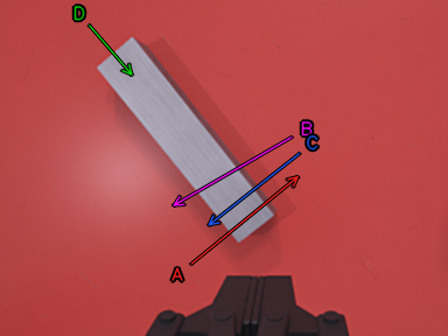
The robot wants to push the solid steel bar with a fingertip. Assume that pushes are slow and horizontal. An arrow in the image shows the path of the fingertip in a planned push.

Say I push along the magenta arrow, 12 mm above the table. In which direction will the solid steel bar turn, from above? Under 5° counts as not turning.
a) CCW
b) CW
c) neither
b
